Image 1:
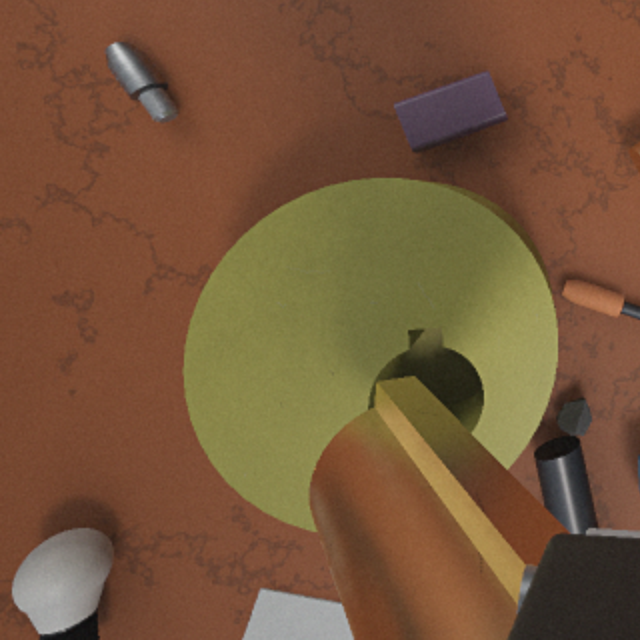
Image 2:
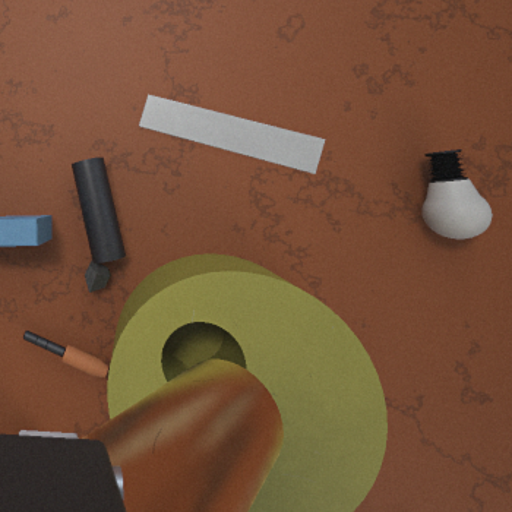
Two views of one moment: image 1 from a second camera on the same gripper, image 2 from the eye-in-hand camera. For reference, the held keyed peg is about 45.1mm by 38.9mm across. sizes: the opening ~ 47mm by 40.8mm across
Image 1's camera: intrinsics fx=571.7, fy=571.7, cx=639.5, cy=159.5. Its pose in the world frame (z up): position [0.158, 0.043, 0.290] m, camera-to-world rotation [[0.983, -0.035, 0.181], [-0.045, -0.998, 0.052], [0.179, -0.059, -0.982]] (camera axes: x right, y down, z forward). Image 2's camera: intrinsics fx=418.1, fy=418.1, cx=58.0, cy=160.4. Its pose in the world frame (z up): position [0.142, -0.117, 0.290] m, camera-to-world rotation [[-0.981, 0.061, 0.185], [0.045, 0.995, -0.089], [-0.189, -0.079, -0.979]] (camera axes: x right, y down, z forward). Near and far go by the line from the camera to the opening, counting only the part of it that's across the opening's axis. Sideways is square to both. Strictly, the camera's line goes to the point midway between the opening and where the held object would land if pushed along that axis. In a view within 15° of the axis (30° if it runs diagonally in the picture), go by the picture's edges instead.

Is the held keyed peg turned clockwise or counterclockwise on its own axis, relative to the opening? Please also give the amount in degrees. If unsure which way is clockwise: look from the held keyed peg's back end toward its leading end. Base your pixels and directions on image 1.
6° clockwise
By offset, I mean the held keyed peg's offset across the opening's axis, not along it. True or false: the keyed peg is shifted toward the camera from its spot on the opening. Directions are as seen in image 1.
False
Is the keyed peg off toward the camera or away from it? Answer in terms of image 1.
away
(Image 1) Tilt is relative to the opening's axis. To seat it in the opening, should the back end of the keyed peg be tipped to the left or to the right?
left
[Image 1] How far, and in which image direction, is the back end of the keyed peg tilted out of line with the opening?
27° to the right
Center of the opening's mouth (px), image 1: (427, 401)
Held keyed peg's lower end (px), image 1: (387, 471)
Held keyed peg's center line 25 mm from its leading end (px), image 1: (415, 516)
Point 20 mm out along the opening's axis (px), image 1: (416, 422)
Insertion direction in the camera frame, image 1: [-0.18, 0.06, 0.98]
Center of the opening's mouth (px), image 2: (202, 363)
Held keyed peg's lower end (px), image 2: (226, 414)
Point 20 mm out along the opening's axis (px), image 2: (209, 380)
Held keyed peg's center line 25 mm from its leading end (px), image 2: (202, 439)
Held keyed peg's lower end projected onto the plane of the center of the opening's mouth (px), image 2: (205, 361)
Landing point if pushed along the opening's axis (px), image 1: (423, 404)
